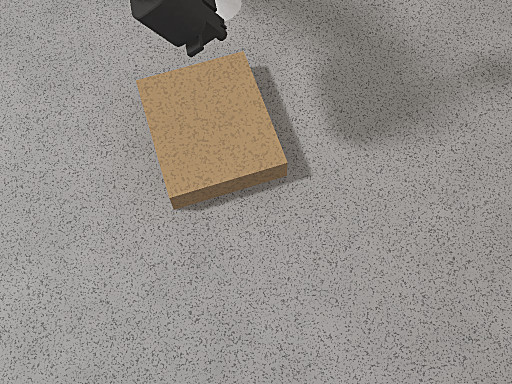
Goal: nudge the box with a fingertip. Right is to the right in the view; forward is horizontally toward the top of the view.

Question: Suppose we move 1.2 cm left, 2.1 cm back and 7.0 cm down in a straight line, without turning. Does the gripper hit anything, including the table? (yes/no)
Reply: no
